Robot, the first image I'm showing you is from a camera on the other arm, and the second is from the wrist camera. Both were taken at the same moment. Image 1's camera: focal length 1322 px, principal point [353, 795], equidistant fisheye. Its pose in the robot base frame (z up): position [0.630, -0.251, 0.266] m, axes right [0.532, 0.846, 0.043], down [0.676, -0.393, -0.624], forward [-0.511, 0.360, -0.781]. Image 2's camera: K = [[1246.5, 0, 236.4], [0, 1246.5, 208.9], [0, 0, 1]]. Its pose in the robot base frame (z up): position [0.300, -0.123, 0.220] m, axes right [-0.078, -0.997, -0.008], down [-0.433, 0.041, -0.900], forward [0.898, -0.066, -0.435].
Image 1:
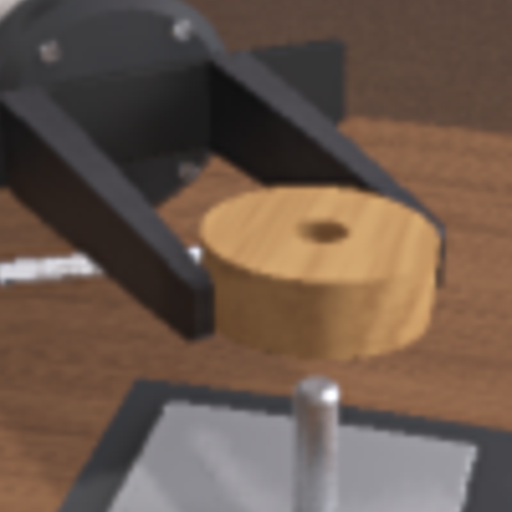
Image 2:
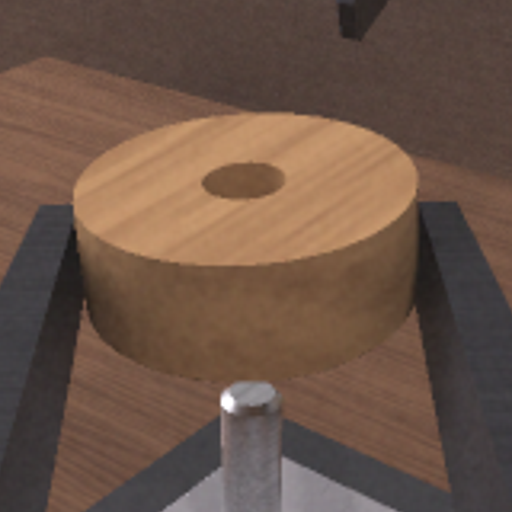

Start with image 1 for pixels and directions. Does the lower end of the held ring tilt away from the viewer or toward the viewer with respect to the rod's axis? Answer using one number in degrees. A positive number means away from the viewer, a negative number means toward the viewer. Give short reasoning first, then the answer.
If it were straight, the held ring would be seen about 60° from end-on
It's seen about 63° from end-on
Its upper end leans 63 - 60 = 3° away from the viewer, so its lower end points toward the viewer
Final answer: -3

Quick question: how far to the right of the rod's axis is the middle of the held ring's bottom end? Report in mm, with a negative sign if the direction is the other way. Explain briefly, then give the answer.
Lower end at [315, 305], rod at [317, 385]
Gap along the axis ≈ 17.5 mm
Pushed straight on, it lands at [312, 381]
Its miss has a component of 4.4 px to the left
Scale that way ≈ 5.12 px/mm
Offset = 4.4 / 5.12 = 0.9 mm
Final answer: -0.9

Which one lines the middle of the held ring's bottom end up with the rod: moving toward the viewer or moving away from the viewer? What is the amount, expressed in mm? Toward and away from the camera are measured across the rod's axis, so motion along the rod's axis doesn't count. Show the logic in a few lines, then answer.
Image 1: lower end at [315, 305], rod at [317, 385]
Image 2: lower end at [251, 288], rod at [251, 392]
Let g be the gap along the axis, d the offset away from image 1's camera, and s the offset to the right in image 1
s ≈ -0.9 mm
In image 1 it looks 15.5 mm out along the axis: 0.83 g + 0.55 d = 15.5
In image 2 it looks 13.5 mm out along the axis: 0.83 g - 0.5 d + 0.25 s = 13.5
Solving: g = 17.6 mm, d = 1.7 mm
Final answer: toward, 1.7 mm
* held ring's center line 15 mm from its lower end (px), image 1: [320, 235]
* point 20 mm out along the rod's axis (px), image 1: [320, 298]
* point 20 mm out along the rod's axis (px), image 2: [251, 265]
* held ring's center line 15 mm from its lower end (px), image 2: [245, 186]
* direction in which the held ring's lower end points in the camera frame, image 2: [0.06, 0.89, 0.45]
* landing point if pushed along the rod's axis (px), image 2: [252, 399]
